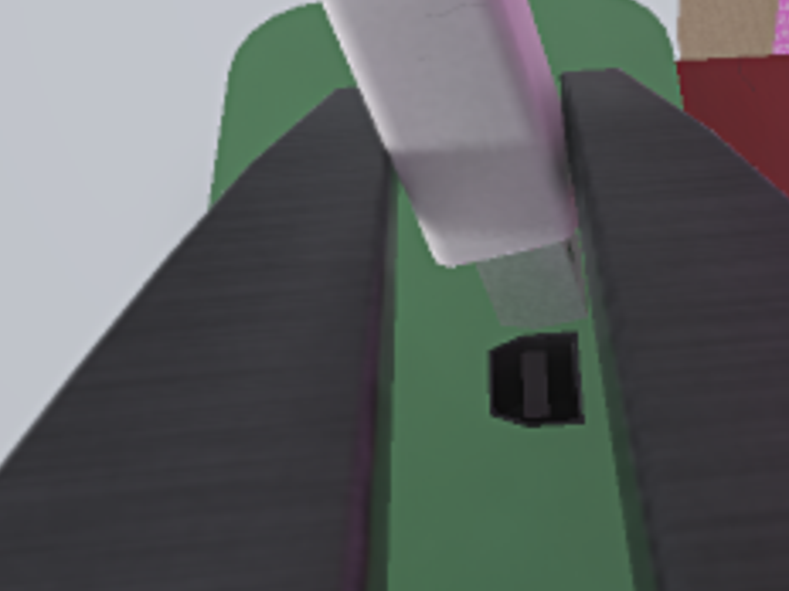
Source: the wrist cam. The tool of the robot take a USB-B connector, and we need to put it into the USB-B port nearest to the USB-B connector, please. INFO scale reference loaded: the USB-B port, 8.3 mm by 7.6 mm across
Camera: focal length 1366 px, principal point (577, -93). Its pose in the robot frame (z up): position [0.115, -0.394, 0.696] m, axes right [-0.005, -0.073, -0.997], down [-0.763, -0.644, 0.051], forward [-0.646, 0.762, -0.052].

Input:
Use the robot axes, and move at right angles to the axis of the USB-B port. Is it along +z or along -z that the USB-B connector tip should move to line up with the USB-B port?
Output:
+z
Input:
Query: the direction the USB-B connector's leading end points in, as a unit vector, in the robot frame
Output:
[-0.97, -0.11, -0.22]
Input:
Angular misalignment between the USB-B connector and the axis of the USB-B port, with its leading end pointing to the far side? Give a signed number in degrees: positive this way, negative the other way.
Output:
-9
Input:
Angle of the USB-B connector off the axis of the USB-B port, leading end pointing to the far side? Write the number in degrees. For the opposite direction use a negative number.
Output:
-9
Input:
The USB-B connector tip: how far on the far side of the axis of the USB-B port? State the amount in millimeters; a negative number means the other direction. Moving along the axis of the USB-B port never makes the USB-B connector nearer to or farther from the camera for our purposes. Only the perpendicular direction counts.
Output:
0
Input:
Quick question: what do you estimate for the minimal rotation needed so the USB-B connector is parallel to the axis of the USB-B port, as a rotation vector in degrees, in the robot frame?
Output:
[1, 13, -9]
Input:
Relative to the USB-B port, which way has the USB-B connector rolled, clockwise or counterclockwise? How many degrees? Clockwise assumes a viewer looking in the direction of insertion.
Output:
counterclockwise, 2°
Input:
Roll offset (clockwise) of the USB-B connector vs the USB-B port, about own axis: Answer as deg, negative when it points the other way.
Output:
-2
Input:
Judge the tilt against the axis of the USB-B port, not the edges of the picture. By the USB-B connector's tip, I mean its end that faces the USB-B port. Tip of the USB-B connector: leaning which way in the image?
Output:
Right
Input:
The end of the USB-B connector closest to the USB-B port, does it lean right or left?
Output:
It leans right.
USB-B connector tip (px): (542, 290)
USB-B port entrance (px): (534, 379)
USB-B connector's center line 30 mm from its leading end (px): (440, 20)
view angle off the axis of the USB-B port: 28°
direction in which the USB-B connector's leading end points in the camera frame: [0.23, 0.80, 0.55]
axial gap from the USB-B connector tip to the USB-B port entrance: 15 mm
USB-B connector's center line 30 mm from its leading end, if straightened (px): (533, 52)
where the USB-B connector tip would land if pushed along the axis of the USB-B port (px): (545, 378)
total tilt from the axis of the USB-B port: 15°
